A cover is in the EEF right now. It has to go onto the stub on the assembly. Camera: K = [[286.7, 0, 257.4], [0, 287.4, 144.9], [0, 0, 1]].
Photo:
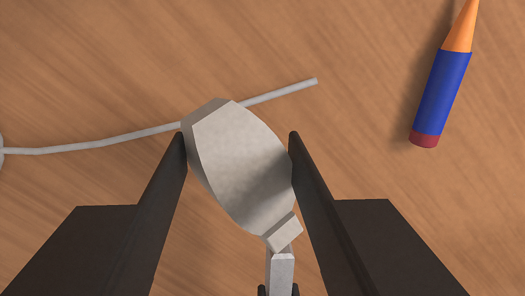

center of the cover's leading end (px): (275, 229)
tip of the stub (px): (280, 240)
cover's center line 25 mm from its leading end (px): (251, 188)
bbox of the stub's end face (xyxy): [270, 229, 290, 253]
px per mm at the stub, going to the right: 2.1
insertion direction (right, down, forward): [-0.02, 0.92, 0.40]
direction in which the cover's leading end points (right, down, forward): [0.43, 0.80, 0.41]
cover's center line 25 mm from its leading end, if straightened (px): (278, 181)
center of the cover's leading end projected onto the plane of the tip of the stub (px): (274, 244)

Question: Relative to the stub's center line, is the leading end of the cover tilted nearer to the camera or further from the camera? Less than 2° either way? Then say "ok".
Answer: further

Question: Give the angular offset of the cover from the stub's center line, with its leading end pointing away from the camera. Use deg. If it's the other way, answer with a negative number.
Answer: 6.5

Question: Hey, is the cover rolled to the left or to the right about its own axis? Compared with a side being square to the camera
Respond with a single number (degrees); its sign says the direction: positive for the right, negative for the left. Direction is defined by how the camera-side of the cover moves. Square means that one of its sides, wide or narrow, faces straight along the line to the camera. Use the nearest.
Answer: 11.8

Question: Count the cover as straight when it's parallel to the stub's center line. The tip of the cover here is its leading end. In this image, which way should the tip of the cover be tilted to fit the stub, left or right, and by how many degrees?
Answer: Left, 26.3 degrees

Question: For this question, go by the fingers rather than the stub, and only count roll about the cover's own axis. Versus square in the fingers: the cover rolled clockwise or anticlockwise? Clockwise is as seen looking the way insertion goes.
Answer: anticlockwise

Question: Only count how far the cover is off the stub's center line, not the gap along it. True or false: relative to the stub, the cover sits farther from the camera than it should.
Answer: False

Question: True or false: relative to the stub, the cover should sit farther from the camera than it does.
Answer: True

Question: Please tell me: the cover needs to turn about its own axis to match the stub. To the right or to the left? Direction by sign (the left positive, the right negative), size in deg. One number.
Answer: 25.5

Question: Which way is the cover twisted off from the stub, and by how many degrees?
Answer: Counterclockwise, 25.5°
